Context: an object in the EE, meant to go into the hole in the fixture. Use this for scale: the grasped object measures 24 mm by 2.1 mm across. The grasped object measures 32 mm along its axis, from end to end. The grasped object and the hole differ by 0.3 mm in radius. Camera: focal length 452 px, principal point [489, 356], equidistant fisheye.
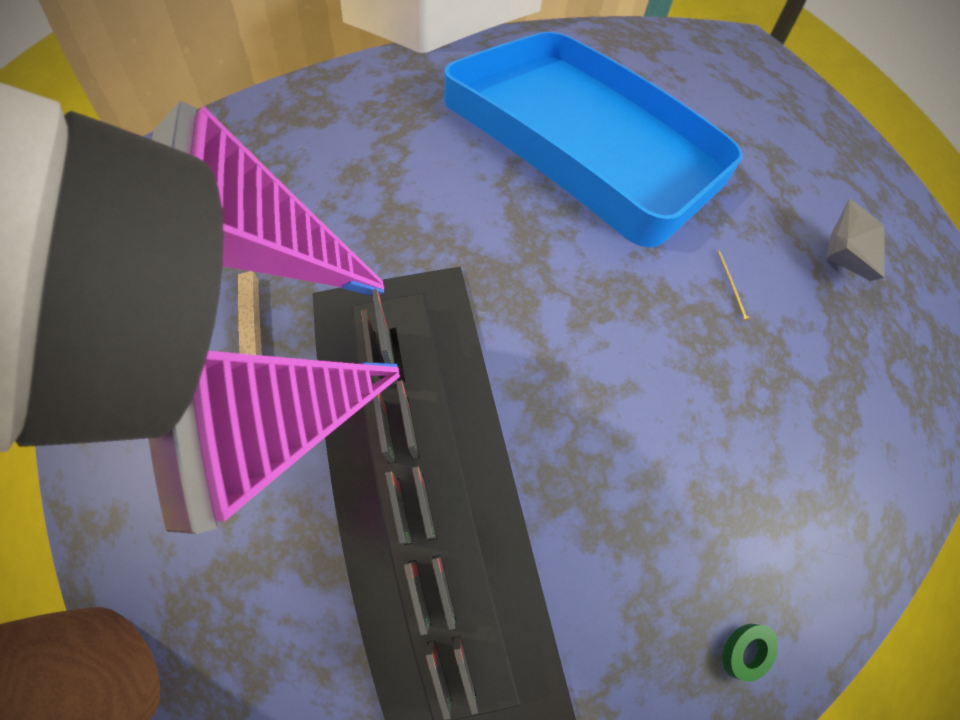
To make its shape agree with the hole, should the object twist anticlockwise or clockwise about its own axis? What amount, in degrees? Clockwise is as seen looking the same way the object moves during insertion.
clockwise, 1°
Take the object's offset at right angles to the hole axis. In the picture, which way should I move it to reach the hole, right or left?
right
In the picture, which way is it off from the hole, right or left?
left
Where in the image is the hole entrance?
[396, 354]
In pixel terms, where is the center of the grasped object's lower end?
[390, 356]
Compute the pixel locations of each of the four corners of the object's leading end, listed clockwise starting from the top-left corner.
[383, 330], [388, 330], [397, 383], [392, 384]
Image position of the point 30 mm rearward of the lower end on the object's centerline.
[379, 321]
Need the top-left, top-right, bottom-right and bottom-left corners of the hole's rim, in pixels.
[389, 328], [395, 327], [405, 381], [398, 383]
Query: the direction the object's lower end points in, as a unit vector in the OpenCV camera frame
[-0.08, 0.40, 0.91]
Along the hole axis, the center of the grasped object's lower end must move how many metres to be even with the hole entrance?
0.0020 m
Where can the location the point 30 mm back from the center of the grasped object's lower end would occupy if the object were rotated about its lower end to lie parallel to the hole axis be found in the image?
[379, 321]
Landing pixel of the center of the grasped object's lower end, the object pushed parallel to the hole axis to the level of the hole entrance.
[390, 358]
